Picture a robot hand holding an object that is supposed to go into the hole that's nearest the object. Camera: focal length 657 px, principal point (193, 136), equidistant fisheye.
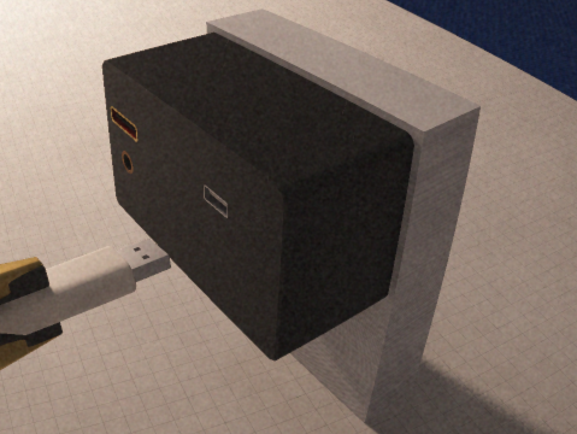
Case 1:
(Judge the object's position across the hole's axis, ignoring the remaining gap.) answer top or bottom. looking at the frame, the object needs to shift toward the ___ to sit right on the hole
top

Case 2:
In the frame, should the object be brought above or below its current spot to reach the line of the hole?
Above

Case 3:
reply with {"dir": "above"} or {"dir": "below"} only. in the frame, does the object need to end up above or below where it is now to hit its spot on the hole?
{"dir": "above"}

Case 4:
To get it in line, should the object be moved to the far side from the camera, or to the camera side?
To the far side from the camera, 9.4 mm.

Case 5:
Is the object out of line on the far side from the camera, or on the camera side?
On the camera side, 9.4 mm.

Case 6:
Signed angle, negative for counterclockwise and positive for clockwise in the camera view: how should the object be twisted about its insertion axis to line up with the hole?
9°
